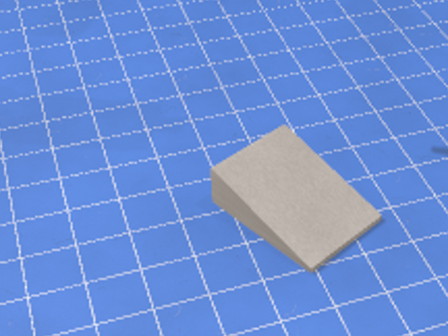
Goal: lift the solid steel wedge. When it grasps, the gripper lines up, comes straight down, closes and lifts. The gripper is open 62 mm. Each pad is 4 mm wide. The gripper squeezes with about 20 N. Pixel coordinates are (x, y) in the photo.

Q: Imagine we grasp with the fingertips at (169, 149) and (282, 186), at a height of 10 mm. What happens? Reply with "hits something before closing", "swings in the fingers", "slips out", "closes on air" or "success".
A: hits something before closing
